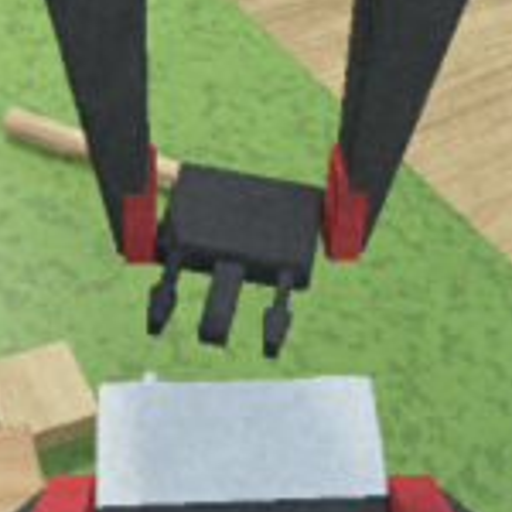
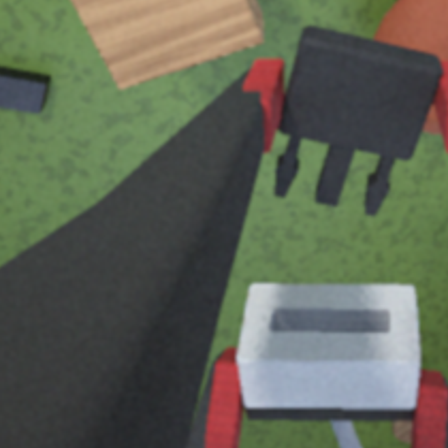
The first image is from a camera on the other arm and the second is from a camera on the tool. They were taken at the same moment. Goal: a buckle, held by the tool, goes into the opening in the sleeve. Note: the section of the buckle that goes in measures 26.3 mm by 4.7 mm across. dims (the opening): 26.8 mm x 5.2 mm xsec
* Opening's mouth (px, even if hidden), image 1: (233, 406)
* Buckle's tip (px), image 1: (211, 339)
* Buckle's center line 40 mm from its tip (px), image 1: (252, 188)
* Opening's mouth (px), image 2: (330, 320)
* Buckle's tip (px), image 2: (325, 199)
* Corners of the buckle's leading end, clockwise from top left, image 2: (276, 181), (374, 201), (375, 216), (273, 196)
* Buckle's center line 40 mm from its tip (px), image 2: (372, 50)
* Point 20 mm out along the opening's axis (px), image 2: (329, 262)
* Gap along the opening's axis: 20.9 mm
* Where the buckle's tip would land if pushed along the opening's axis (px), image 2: (327, 258)
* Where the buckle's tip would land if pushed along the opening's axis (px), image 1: (217, 448)

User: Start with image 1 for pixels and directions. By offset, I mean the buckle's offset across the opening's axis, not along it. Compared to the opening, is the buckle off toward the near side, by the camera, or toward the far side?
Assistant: Toward the far side, 14.9 mm.

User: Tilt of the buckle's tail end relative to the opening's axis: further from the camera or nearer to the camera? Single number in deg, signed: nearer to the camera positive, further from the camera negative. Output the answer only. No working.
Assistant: -8

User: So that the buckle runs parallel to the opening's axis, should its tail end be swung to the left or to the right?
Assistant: Left

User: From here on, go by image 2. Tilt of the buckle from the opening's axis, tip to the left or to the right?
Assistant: Left

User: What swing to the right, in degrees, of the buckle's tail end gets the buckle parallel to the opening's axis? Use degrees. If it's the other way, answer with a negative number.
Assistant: -15

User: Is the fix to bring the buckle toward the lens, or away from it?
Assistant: Toward the lens, 15.1 mm.
